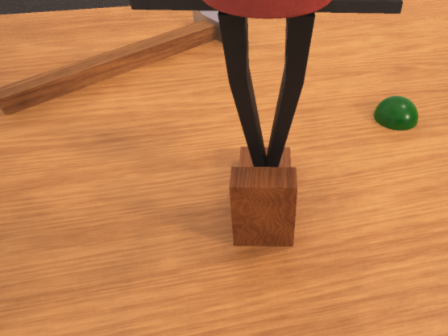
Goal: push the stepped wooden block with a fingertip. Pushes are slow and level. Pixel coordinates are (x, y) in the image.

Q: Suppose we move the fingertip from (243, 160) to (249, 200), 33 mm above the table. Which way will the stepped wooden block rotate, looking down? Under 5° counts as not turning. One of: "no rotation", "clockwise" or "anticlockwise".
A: anticlockwise
